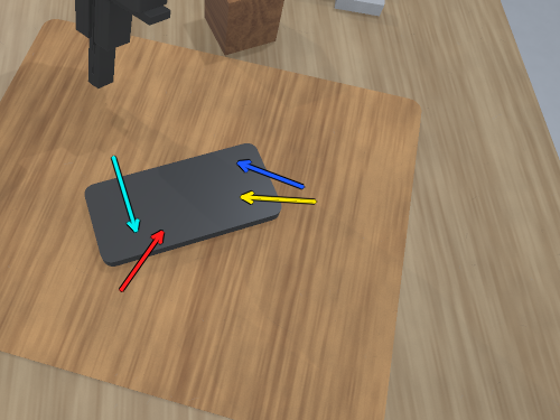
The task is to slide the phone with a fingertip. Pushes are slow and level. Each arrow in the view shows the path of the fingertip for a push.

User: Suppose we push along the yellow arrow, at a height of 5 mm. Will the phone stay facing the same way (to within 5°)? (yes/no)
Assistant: yes
